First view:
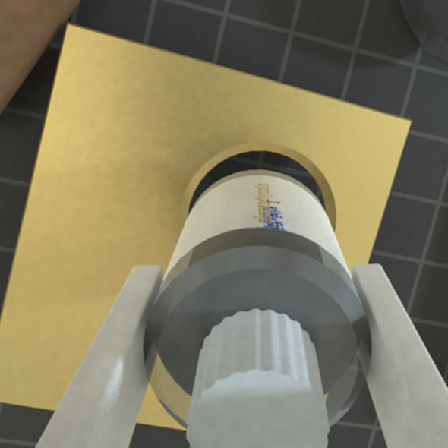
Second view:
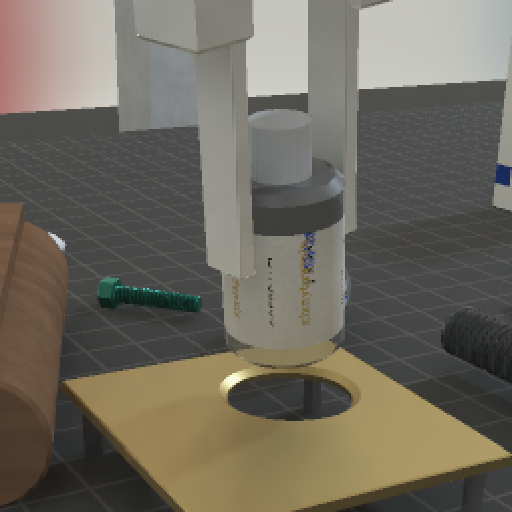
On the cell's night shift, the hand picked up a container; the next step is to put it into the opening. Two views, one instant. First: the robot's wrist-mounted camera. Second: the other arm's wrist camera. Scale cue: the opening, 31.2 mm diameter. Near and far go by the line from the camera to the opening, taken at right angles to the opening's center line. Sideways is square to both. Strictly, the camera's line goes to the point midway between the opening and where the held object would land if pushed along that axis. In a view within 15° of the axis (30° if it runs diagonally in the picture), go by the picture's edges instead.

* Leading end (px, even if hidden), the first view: (257, 237)
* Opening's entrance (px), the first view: (259, 221)
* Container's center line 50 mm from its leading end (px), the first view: (258, 404)
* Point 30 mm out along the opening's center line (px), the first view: (283, 269)
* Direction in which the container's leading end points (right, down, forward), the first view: [-0.02, -0.22, 0.97]
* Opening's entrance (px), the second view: (289, 391)
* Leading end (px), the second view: (284, 343)
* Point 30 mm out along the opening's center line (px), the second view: (293, 273)
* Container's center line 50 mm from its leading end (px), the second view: (279, 139)
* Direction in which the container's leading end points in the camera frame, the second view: [0.02, 0.82, 0.58]
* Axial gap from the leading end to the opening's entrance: 12.9 mm
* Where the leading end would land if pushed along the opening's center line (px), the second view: (283, 392)
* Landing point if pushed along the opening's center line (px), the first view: (250, 220)
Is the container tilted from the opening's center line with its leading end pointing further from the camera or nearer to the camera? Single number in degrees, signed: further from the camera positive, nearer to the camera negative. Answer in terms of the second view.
8
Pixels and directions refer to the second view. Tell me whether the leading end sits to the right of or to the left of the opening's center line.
Left
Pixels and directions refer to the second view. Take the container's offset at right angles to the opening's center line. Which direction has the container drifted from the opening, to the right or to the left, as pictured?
It has drifted to the left.
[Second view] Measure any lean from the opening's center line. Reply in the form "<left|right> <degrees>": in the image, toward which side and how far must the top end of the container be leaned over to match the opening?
right 3
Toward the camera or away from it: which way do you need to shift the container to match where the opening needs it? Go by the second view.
Away
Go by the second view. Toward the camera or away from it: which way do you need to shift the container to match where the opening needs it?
Away
